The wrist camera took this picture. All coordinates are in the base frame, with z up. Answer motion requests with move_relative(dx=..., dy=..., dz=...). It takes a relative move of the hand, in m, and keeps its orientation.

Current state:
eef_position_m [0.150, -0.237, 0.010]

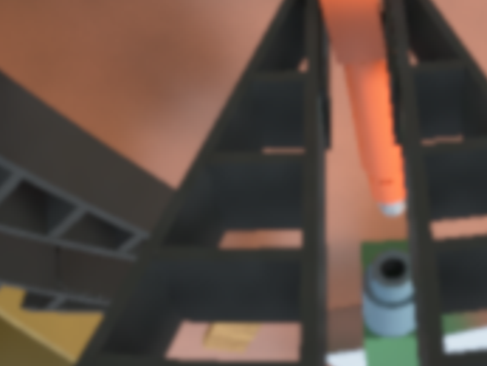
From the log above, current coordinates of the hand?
[0.150, -0.237, 0.010]
